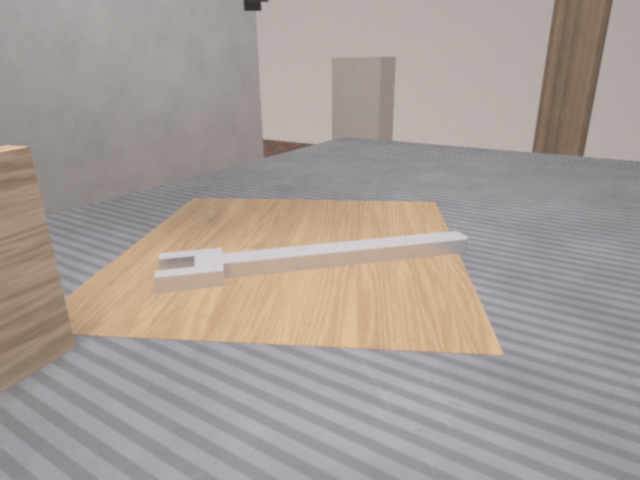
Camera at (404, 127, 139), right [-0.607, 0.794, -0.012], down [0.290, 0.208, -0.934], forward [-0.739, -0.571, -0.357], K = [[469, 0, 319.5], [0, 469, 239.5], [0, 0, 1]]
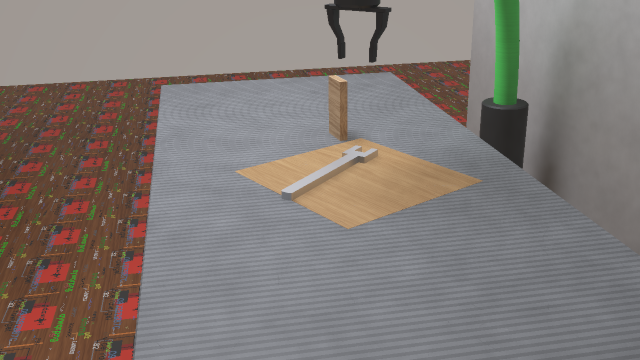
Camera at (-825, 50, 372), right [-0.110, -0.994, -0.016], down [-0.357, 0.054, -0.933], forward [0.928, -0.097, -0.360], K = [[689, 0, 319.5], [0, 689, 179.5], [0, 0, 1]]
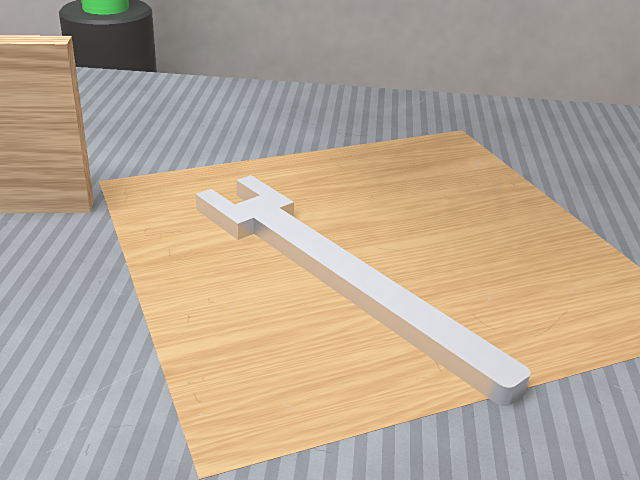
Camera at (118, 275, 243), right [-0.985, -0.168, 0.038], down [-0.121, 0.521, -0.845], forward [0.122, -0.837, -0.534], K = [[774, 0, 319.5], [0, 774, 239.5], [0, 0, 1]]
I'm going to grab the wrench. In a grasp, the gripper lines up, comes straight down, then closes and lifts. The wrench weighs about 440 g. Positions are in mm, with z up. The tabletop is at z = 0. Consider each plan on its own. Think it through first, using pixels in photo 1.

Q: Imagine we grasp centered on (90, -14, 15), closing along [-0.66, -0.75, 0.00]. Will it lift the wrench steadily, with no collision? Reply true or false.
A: Open fingertips: (414, 224) and (439, 245)
Their height above the table: 15 mm
Way in: clear.
Between the pads: nothing. They close 4 mm short of it.
Answer: false

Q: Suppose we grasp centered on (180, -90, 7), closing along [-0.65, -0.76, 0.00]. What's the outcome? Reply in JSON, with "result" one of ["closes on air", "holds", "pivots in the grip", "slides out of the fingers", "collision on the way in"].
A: Open fingertips: (269, 246) and (276, 272)
Their height above the table: 7 mm
Way in: clear.
The fingers overlap it by 4 mm from their tips.
Width at the pads: 18 mm
Once gripped, the pads press on it head-on.
Weight: about 440 g
Center of mass: (307, 257), 24 mm horizontally from the middle of where it's gripped
The pads can hold that.
Answer: {"result": "holds"}
